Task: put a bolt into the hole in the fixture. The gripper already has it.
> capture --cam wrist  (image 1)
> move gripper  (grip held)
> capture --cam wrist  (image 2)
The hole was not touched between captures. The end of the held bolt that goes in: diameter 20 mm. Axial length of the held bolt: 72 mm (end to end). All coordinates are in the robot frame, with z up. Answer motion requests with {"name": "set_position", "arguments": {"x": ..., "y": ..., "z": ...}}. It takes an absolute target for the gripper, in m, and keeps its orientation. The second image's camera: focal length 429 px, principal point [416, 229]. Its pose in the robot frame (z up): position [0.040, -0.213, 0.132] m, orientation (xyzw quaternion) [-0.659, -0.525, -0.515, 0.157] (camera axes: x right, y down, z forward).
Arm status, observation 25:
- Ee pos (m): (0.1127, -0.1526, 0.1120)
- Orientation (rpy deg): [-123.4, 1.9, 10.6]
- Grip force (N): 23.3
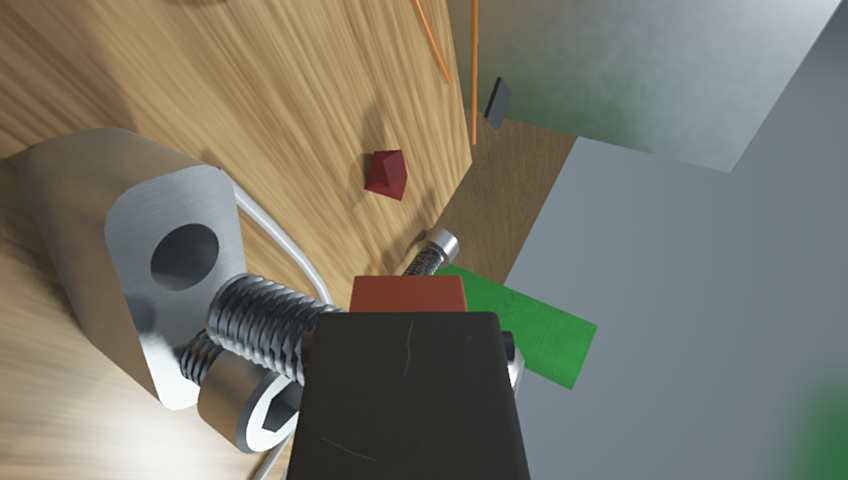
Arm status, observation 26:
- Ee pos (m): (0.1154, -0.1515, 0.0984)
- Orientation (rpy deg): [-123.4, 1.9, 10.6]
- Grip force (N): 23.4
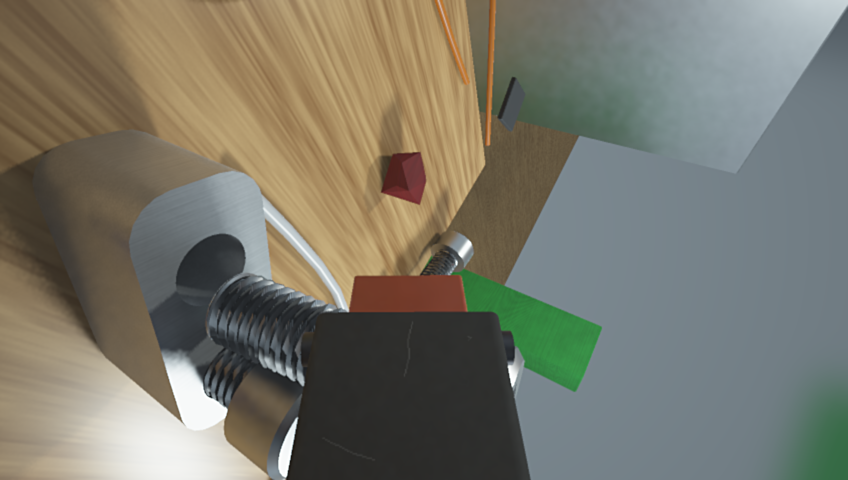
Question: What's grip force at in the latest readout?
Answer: 23.4 N
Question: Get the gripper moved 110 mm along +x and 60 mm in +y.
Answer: {"name": "set_position", "arguments": {"x": 0.2254, "y": -0.0915, "z": 0.0984}}
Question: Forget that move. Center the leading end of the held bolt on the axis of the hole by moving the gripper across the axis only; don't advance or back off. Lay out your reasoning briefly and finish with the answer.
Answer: Now at (0.1154, -0.1515, 0.0984)
Move by (-0.0078, 0.0009, 0.0000)
x: 0.1154 - 0.0078 = 0.1076
y: -0.1515 + 0.0009 = -0.1506
z: 0.0984 + 0.0000 = 0.0984
Answer: {"name": "set_position", "arguments": {"x": 0.1076, "y": -0.1506, "z": 0.0984}}
